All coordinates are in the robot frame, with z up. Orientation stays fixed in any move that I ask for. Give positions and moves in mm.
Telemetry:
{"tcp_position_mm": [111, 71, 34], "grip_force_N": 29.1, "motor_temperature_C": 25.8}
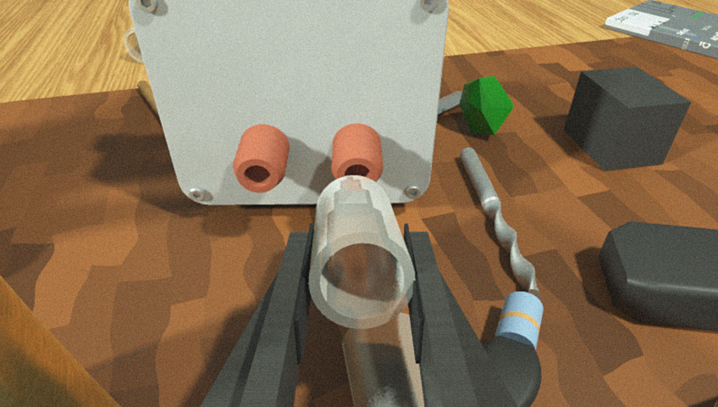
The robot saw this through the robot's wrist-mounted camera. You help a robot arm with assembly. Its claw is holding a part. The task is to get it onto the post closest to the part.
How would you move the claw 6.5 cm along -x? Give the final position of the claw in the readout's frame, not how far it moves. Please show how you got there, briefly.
Now at [111, 71, 34]
Move by [-65, 0, 0]
x: 111 - 65 = 46
y: 71 + 0 = 71
z: 34 + 0 = 34
Answer: [46, 71, 34]
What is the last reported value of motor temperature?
25.8 C
